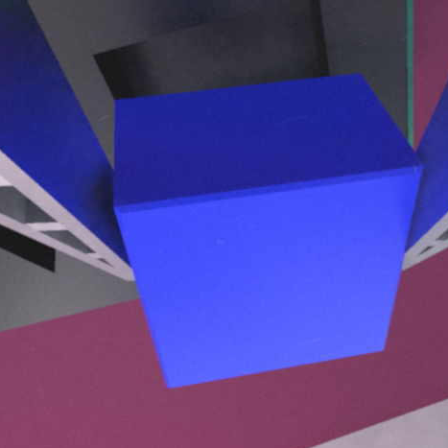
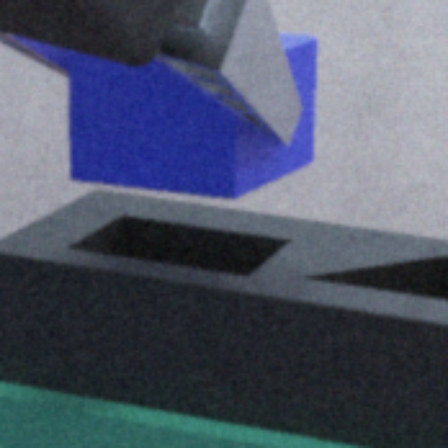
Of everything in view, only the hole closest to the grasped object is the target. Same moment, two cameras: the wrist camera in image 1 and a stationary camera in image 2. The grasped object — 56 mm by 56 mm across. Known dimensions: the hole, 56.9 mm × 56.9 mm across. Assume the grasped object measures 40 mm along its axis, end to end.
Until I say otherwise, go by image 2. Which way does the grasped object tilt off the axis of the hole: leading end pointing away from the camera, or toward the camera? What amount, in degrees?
away, 2 degrees

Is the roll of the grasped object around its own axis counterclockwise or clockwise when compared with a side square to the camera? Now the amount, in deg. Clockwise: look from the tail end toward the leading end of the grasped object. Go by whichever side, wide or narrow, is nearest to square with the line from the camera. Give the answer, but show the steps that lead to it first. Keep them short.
Across its leading end, its midline runs from (116, 164) to (272, 181)
Square to the camera, that would run from (105, 172) to (280, 173)
So it's rolled about 27° clockwise
Answer: clockwise, 27 degrees

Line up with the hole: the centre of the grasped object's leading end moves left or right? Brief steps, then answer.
Leading end at (192, 172), hole at (181, 244)
Gap along the axis ≈ 21.6 mm
Pushed straight in, it lands at (186, 240)
Its miss has a component of 3.7 px right
Scale that way ≈ 3.21 px/mm
Offset = 3.7 / 3.21 = 1.2 mm
Answer: left

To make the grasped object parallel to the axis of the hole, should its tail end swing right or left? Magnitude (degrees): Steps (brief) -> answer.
Leading end at (192, 172)
20 mm back along its center line: (193, 108)
If it were straight, that would be at (199, 108)
The difference has a component of 5.6 px left
At about 3.27 px/mm, that's 5.6 / 3.27 = 1.7 mm
Its tail end leans asin(1.7 / 20) = 5° that way, so its leading end points right
Answer: right, 5 degrees

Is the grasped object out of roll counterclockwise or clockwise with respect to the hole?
clockwise

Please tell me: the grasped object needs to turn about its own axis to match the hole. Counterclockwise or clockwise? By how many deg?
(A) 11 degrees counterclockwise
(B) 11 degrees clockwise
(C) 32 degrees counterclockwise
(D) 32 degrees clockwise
A

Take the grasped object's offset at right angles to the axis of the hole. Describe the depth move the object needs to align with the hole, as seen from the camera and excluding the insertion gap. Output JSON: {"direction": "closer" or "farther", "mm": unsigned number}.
{"direction": "closer", "mm": 5.2}

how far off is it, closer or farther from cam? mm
farther, 5.2 mm

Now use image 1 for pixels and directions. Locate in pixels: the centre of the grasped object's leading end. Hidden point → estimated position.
(247, 186)

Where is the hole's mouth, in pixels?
(234, 123)

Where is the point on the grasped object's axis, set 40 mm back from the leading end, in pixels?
(277, 295)

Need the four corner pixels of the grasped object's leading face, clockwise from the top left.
(119, 101), (354, 75), (338, 247), (161, 273)

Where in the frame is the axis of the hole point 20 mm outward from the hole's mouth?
(240, 167)

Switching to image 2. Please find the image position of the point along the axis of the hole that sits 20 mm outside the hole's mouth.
(188, 180)

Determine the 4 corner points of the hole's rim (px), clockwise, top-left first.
(65, 248), (122, 214), (292, 240), (248, 276)

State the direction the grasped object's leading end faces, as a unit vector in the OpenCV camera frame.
[0.02, 0.94, 0.34]

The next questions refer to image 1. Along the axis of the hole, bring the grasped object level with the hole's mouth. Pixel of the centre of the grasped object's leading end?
(239, 138)
